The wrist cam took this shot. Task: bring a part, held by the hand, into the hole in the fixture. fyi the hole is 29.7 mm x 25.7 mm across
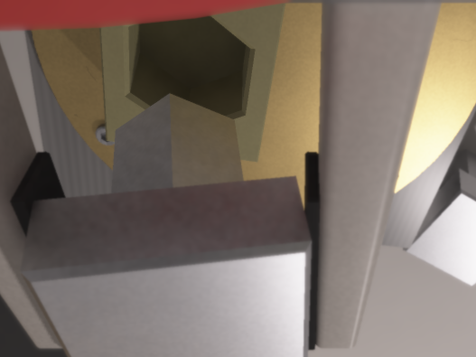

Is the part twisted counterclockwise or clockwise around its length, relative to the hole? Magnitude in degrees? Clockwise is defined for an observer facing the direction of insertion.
Counterclockwise, 12 deg

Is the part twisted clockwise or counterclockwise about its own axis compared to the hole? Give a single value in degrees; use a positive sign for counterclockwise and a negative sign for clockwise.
12

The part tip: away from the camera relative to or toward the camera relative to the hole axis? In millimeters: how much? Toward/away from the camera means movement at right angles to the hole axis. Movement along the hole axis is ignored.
Away, 2.2 mm

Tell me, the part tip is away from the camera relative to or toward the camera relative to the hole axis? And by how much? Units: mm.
Away, 2.2 mm

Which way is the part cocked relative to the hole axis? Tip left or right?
Left

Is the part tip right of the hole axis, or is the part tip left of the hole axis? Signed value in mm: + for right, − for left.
0.6

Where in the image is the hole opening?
[188, 73]

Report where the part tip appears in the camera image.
[180, 150]

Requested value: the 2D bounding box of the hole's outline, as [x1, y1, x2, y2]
[127, 6, 249, 129]

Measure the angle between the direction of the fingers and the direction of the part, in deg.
95 deg

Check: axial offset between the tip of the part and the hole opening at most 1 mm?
No

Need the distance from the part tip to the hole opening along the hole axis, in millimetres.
25.7 mm

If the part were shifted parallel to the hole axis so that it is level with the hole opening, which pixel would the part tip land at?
[189, 82]

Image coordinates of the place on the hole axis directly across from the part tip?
[179, 139]
